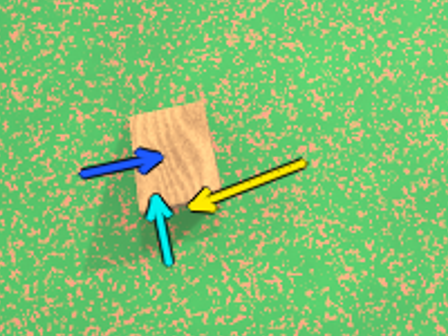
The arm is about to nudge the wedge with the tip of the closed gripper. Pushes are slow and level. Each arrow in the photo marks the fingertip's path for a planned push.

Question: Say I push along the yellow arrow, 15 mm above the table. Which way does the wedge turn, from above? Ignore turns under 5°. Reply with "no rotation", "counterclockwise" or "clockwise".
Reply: clockwise

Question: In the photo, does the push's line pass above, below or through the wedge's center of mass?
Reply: Below it

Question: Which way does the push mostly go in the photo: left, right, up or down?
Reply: left
